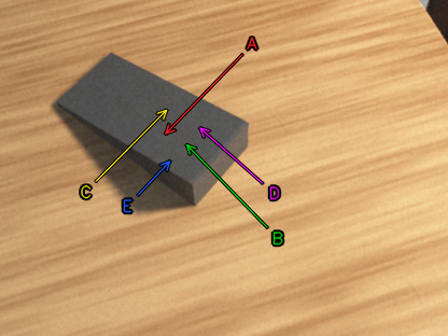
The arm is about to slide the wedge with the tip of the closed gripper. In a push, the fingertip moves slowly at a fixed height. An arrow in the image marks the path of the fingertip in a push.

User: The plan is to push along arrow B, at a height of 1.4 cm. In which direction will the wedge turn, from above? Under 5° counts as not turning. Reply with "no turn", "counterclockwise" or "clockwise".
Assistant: no turn
